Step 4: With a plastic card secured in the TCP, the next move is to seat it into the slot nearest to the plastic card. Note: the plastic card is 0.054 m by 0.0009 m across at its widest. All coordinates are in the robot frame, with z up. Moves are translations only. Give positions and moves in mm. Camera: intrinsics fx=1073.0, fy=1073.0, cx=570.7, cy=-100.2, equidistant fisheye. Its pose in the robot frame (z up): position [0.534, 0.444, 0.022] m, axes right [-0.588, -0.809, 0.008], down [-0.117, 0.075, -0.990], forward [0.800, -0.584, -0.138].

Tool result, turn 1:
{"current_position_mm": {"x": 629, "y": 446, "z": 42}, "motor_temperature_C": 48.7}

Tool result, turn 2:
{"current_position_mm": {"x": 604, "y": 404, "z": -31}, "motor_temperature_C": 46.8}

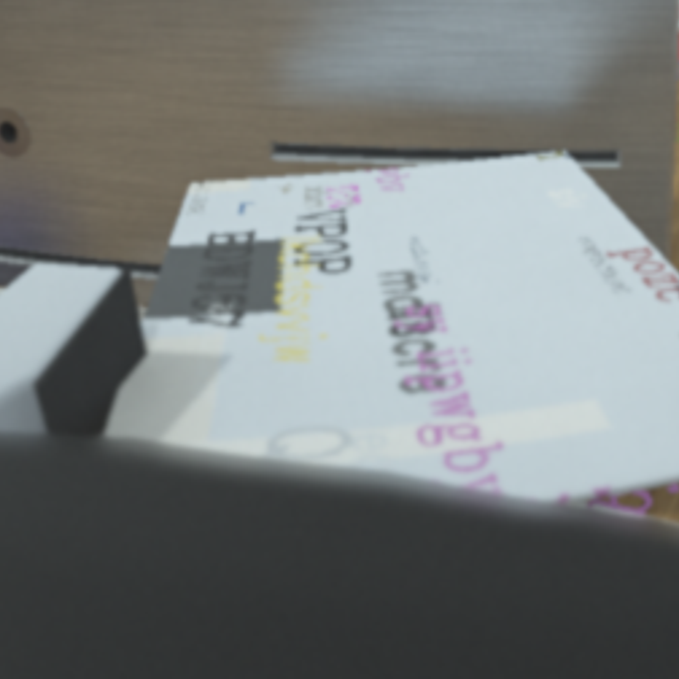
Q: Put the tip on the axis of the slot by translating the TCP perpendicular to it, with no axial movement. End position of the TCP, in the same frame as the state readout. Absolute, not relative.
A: {"x": 600, "y": 398, "z": -35}
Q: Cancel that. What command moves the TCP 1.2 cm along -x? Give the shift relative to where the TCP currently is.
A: {"x": -12, "y": 0, "z": 0}
